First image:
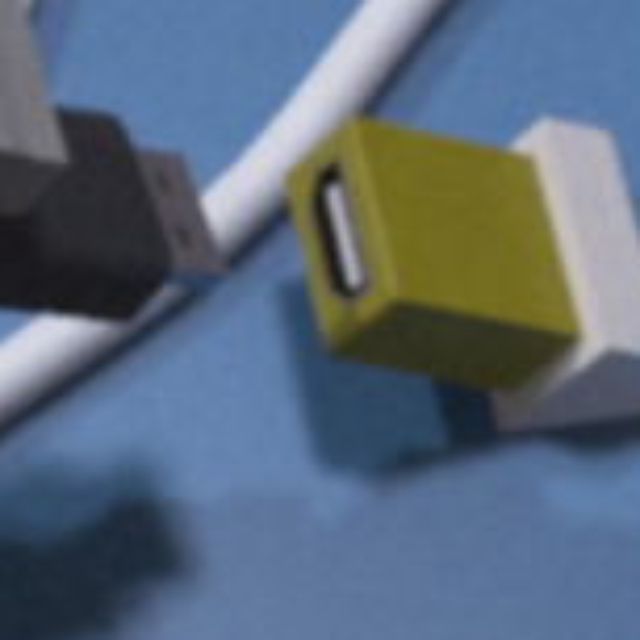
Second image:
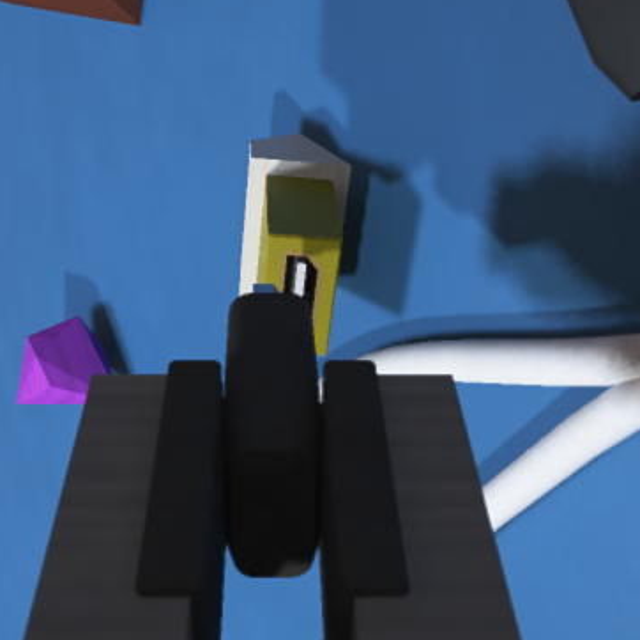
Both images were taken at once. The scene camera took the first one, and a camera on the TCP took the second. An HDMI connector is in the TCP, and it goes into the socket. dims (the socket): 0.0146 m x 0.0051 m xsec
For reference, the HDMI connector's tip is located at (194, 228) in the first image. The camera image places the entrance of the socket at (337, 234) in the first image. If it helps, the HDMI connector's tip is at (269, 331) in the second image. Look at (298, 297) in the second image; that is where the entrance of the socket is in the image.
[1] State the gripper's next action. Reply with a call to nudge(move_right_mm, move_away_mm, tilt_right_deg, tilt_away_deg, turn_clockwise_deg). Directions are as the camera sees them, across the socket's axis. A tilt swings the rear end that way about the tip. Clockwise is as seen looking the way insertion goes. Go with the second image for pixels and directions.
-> nudge(4.5, 7.7, 0, 5, 5)
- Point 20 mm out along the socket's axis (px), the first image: (171, 199)
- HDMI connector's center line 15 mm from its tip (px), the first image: (68, 211)
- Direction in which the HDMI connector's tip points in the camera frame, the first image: [0.83, 0.14, 0.53]
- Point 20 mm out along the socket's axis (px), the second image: (303, 365)
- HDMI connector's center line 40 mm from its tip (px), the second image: (273, 498)
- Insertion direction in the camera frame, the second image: [-0.02, -0.55, 0.83]
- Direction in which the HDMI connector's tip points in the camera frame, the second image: [-0.01, -0.48, 0.88]
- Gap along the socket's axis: 22.9 mm
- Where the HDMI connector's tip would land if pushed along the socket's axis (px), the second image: (267, 255)
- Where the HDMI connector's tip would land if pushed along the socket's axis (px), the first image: (386, 267)
